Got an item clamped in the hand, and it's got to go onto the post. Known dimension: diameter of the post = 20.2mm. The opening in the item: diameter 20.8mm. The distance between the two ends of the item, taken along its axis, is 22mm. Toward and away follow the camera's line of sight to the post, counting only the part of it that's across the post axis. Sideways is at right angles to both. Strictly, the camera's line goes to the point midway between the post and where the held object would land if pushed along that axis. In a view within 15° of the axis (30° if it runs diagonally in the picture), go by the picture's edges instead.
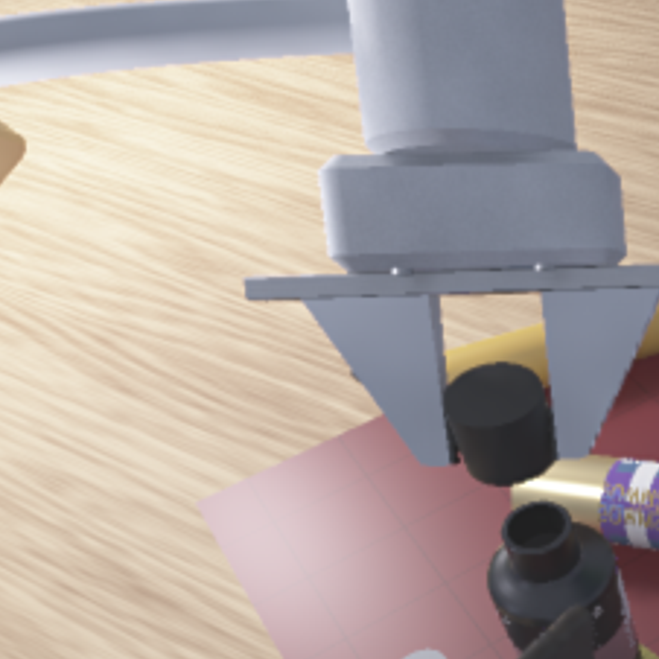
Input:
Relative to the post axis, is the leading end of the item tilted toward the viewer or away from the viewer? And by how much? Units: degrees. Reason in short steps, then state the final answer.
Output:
If it were straight, the item would be seen about 45° from end-on
It's seen about 47° from end-on
Its back end leans 47 - 45 = 2° away from the viewer, so its leading end points toward the viewer
=> Toward, 2°

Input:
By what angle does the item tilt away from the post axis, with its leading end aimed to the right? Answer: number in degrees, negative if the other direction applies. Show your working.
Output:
Leading end at x=512, y=454
20 mm back along its center line: x=494, y=400
If it were straight, that would be at x=494, y=402
The difference has a component of 1.1 px to the right
At about 4.09 px/mm, that's 1.1 / 4.09 = 0.3 mm
Its back end leans asin(0.3 / 20) = 1° that way, so its leading end points to the left
=> -1

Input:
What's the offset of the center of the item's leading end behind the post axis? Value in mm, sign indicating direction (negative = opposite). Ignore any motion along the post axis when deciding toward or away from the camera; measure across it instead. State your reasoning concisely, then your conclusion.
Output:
Leading end at x=512, y=454, post at x=536, y=526
Gap along the axis ≈ 27.6 mm
Pushed straight on, it lands at x=535, y=517
Its miss has a component of 8.3 px away from the viewer
Scale that way ≈ 2.59 px/mm
Offset = 8.3 / 2.59 = 3.2 mm
=> +3.2

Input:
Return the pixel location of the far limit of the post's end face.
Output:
x=528, y=502

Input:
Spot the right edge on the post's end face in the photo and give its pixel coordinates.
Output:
x=569, y=515

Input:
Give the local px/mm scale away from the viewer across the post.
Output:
2.6
